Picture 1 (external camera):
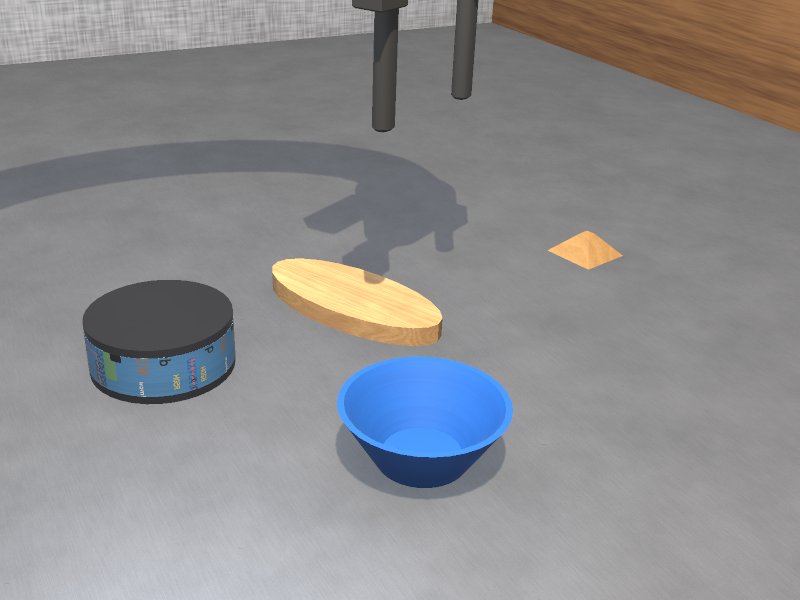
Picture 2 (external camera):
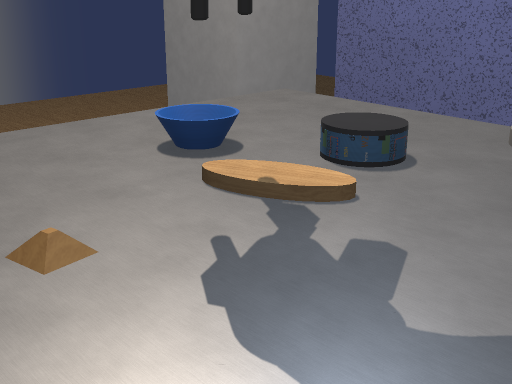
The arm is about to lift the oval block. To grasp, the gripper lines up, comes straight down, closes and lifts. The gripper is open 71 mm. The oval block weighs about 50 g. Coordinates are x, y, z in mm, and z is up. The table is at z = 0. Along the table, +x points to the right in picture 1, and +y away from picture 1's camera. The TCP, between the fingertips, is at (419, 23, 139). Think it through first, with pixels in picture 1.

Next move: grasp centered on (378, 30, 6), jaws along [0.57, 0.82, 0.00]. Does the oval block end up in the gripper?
Open fingertips: (320, 320) and (384, 280)
Their height above the table: 6 mm
Way in: clear.
The fingers overlap it by 7 mm from their tips.
Width at the pads: 59 mm
Once gripped, the pads press on it head-on.
Weight: about 50 g
Center of mass: (353, 299), 1 mm horizontally from the middle of where it's gripped
The pads can hold that.
Answer: Yes
